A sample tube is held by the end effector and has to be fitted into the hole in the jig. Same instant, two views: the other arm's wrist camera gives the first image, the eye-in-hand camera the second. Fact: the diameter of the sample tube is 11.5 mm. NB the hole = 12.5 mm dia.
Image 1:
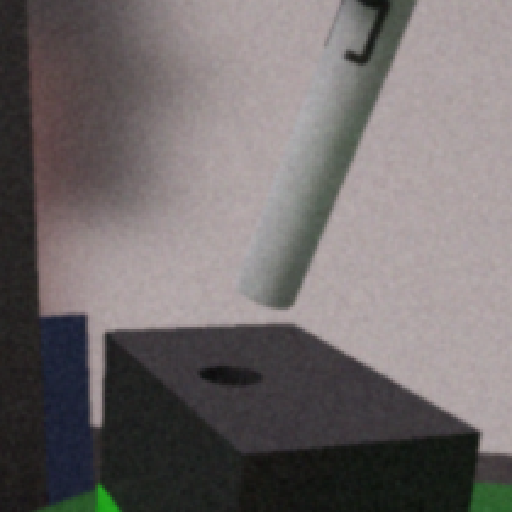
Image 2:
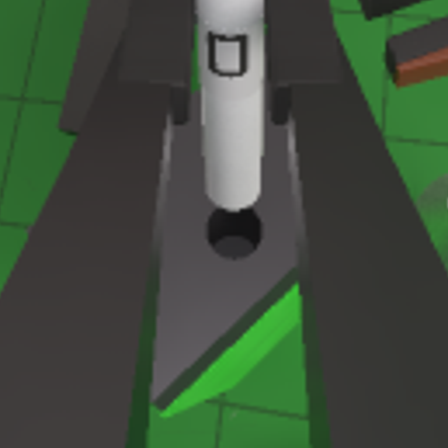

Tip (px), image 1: (263, 297)
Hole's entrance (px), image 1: (231, 375)
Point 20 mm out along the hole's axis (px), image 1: (238, 271)
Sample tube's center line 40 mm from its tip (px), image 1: (347, 82)
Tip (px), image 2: (233, 187)
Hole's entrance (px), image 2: (234, 230)
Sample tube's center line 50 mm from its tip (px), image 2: (230, 26)
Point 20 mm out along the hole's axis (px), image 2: (234, 207)
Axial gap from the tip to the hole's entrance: 15.7 mm
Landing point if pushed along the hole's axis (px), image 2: (232, 207)
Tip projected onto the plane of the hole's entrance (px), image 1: (257, 379)
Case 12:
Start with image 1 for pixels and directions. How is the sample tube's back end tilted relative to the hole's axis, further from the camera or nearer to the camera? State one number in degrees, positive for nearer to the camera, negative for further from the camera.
4
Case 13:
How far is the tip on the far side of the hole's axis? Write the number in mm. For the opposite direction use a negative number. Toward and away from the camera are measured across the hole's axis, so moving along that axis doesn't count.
-1.1
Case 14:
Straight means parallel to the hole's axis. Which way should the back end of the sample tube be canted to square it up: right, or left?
It should be canted left.
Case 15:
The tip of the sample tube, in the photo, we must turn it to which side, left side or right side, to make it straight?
right
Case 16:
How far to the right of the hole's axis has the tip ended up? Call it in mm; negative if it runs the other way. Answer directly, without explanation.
4.9
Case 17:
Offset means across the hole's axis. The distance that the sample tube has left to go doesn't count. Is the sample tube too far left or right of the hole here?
right
